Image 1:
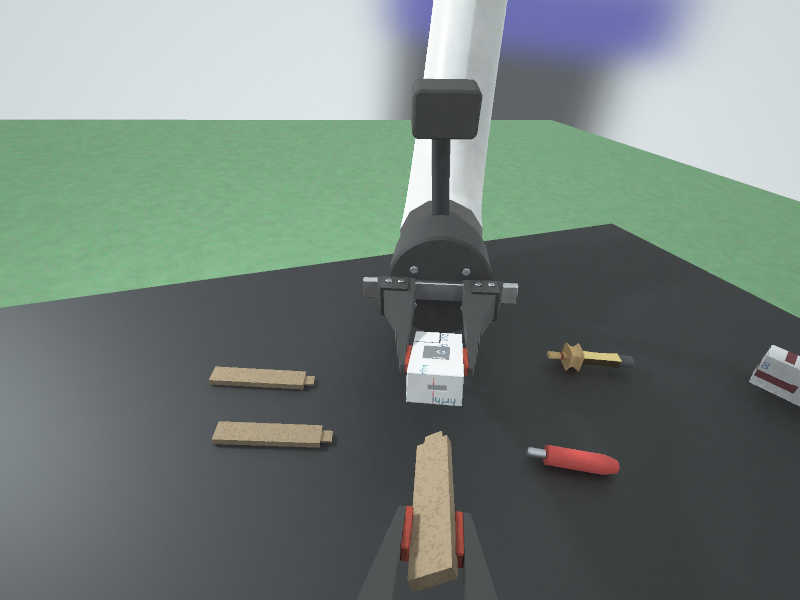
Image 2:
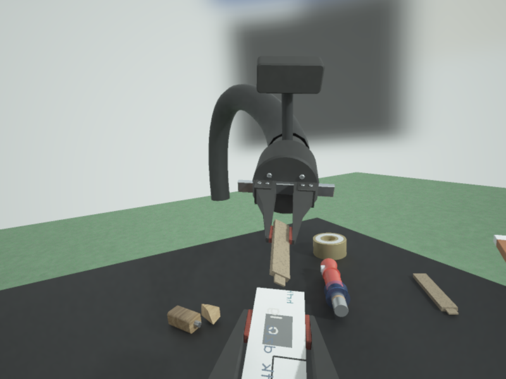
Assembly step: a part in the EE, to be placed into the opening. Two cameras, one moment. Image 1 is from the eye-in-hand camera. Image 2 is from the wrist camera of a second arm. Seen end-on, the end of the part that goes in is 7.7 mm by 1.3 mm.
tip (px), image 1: (434,435)
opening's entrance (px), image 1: (436,388)
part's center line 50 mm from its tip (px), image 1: (433,528)
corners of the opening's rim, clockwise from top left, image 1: (427,384), (446,386), (446,391), (427,389)
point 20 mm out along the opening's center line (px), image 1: (435,411)
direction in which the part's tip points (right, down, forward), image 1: [0.08, -0.27, 0.96]
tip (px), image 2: (279,284)
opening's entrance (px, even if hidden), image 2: (278,298)
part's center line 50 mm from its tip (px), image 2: (280,236)
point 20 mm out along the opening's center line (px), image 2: (280,272)
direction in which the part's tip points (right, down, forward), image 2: [-0.11, 0.45, -0.88]
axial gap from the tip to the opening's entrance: 20.7 mm
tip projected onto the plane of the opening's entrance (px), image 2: (277,311)
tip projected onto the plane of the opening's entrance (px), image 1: (435,409)

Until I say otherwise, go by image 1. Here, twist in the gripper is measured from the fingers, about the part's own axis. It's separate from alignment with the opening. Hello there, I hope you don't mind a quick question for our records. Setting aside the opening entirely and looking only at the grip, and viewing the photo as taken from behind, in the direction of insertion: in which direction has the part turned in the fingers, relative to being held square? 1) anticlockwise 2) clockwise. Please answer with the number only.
1

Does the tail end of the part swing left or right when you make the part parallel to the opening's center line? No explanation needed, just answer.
left

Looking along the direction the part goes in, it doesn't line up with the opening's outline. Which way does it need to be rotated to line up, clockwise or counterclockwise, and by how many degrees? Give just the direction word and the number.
clockwise 27

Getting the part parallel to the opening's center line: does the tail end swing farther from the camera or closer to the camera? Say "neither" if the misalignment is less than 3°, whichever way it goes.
neither

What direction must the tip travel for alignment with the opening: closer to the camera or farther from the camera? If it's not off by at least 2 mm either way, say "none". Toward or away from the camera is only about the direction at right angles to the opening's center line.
closer

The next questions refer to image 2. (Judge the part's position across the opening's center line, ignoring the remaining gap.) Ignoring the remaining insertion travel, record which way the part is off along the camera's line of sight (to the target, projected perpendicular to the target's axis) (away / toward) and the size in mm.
Away, 10.7 mm

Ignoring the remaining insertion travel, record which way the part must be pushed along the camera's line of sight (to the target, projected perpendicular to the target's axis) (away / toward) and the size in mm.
Toward, 10.7 mm
